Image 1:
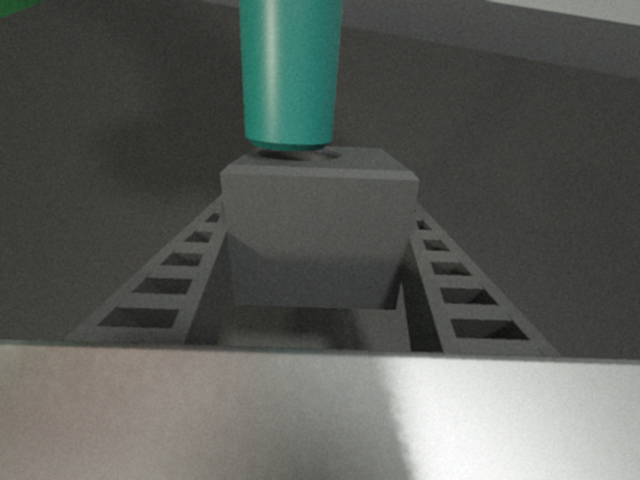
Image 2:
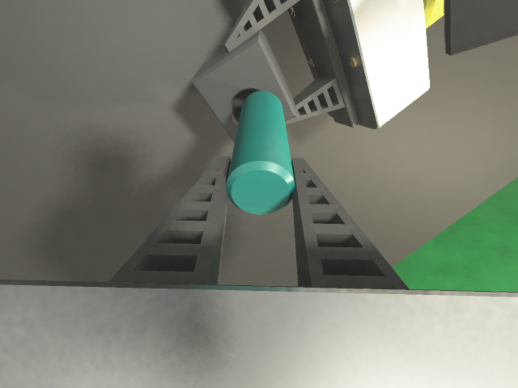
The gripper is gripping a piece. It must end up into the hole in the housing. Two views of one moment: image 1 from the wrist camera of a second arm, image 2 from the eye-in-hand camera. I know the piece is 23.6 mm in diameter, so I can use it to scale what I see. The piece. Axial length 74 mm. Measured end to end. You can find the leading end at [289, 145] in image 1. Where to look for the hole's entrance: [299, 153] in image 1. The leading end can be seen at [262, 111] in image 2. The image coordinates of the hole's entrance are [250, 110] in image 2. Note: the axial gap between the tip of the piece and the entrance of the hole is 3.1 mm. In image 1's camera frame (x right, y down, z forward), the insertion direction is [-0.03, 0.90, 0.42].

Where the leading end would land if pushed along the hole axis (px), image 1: [289, 156]
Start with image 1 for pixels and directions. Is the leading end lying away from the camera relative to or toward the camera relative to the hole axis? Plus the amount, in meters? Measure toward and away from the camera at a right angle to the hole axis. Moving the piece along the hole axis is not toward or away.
Toward, 0.0060 m
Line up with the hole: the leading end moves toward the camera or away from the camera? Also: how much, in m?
Away, 0.0060 m
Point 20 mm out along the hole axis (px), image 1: [299, 77]
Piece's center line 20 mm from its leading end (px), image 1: [290, 61]
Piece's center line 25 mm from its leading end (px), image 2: [261, 130]
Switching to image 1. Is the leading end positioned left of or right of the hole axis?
Left
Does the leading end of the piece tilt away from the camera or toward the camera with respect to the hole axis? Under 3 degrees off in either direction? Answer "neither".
neither
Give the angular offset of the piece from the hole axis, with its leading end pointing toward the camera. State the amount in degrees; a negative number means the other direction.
-1
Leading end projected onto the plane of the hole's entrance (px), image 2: [262, 108]
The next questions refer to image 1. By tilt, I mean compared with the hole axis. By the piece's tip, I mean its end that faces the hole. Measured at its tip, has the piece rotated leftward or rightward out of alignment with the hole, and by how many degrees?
Leftward, 2°
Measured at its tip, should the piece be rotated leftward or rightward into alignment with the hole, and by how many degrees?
Rightward, 2°
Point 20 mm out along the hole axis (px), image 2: [249, 126]
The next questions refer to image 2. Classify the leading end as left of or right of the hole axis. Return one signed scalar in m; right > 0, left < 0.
0.0066
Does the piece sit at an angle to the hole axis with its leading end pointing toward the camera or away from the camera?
Away
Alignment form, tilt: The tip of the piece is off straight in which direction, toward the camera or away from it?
The tip is off straight by 2° away from the camera.
